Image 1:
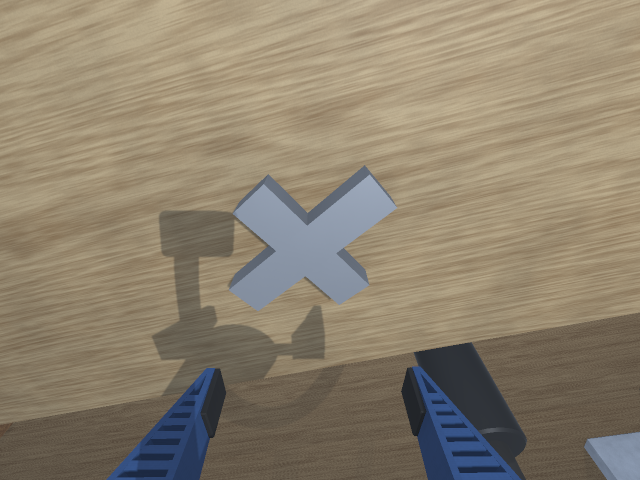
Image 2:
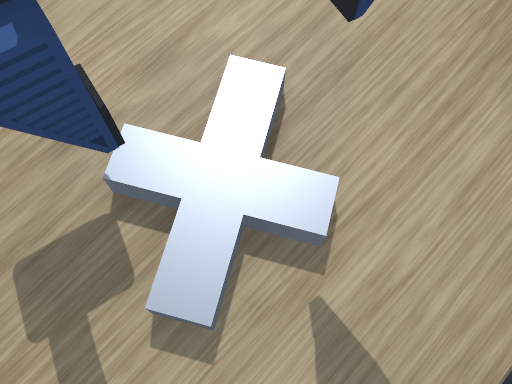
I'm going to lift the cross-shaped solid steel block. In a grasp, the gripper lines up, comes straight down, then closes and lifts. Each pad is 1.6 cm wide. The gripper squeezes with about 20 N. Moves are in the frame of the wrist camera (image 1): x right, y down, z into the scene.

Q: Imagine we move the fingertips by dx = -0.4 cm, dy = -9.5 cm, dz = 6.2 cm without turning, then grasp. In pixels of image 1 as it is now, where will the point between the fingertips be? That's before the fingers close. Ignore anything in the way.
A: (310, 181)

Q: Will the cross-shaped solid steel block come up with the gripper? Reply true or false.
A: false

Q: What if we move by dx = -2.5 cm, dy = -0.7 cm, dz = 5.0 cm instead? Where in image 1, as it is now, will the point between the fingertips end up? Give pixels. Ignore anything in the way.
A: (273, 327)
